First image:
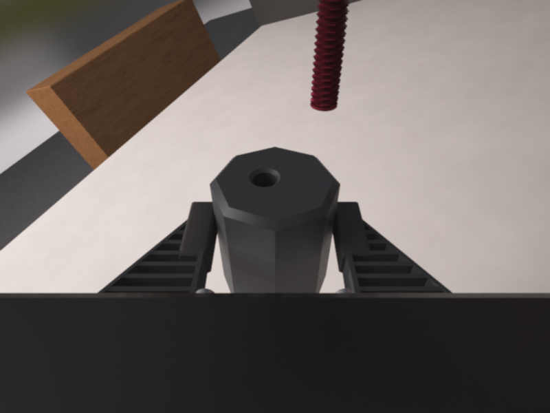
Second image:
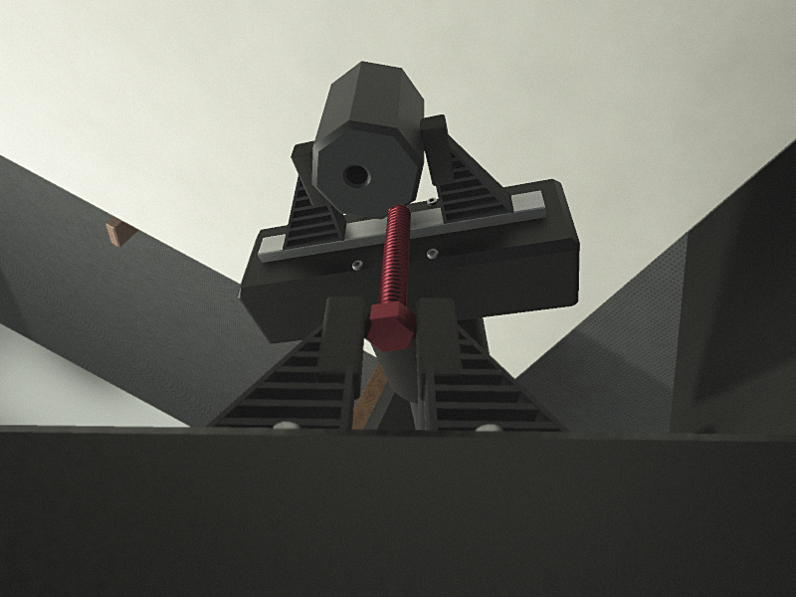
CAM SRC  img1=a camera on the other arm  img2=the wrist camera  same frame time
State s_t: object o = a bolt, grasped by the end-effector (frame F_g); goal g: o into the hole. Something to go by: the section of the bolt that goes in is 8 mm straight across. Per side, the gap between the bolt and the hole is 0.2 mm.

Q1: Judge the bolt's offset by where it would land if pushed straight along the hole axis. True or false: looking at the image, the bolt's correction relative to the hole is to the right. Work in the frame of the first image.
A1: False

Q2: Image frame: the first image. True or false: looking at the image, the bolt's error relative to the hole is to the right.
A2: True

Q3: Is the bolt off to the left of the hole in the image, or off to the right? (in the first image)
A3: It's off to the right.

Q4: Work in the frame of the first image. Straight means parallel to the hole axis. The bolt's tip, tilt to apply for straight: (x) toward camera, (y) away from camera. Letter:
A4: y
